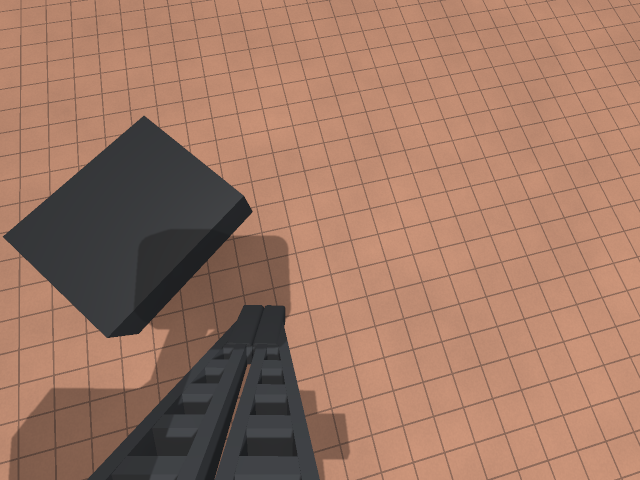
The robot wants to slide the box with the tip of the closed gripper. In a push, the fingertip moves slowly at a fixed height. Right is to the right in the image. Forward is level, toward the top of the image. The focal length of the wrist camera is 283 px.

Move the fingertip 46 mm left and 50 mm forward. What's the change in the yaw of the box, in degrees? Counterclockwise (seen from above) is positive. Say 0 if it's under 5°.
26
